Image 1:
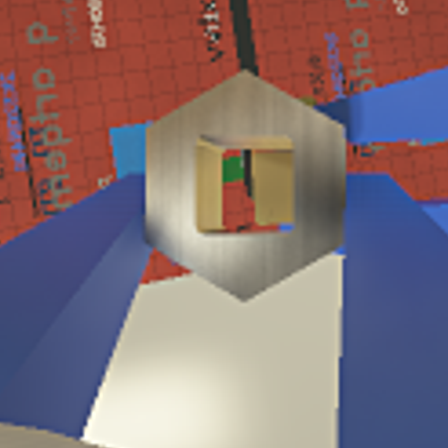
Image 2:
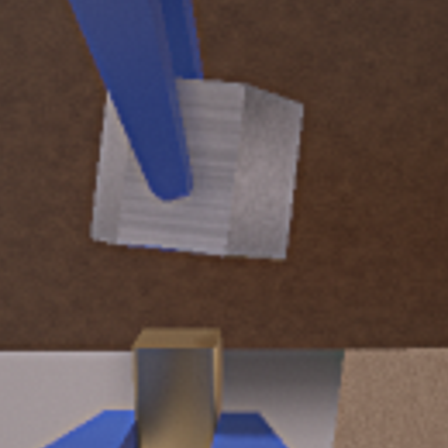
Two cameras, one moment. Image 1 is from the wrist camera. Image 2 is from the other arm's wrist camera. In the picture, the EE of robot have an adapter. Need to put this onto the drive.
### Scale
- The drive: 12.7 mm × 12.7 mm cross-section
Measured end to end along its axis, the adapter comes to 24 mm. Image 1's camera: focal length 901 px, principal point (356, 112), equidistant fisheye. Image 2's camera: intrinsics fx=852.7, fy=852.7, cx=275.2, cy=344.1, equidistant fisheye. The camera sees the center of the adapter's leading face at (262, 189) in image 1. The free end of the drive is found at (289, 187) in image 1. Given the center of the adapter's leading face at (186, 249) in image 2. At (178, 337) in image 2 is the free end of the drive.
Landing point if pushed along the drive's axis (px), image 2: (187, 330)
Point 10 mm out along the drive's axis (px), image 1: (292, 192)
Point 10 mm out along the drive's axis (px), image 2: (176, 273)
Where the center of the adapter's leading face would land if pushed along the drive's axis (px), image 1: (261, 183)
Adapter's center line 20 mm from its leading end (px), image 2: (200, 122)
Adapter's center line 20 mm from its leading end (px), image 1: (247, 186)
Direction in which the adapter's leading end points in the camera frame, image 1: [0.00, 0.11, 0.99]

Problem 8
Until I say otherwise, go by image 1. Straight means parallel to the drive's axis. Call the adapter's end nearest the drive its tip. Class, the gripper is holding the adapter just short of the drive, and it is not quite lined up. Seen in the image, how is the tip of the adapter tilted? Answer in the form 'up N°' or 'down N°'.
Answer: down 6°
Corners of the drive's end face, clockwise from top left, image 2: (143, 328), (221, 328), (216, 348), (130, 348)

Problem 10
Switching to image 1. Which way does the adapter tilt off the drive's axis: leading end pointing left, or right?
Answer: Right

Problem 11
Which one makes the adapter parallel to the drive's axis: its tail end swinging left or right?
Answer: Right
